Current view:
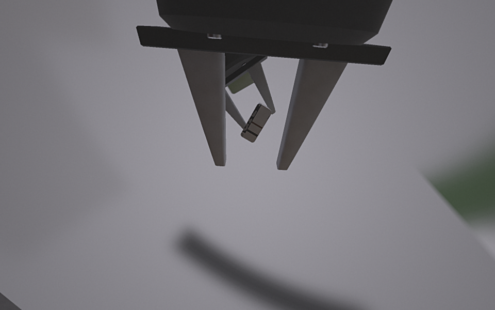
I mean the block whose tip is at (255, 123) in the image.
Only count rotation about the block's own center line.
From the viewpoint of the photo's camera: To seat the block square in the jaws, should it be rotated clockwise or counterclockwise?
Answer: clockwise

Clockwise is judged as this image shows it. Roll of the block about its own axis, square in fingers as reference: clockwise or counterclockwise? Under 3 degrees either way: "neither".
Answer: counterclockwise

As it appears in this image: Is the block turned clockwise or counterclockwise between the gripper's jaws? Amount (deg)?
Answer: 29 degrees counterclockwise
